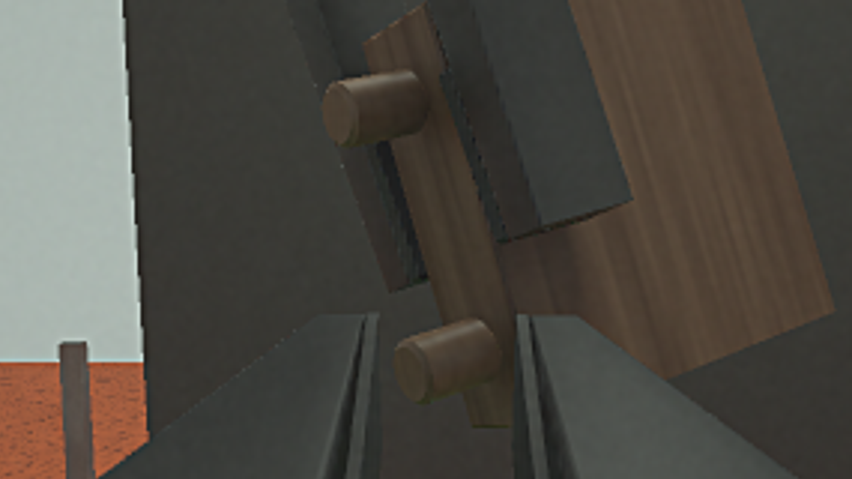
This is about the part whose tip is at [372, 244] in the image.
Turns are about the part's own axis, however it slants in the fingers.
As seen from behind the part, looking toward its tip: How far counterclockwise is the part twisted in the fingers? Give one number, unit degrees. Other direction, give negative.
5.3
